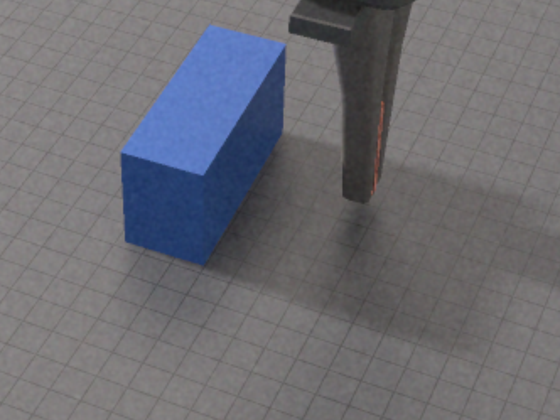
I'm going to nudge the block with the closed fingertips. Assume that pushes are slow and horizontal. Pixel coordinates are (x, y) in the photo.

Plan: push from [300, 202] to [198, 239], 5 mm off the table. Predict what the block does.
It slides, and turns clockwise by about 10° (seen from above).
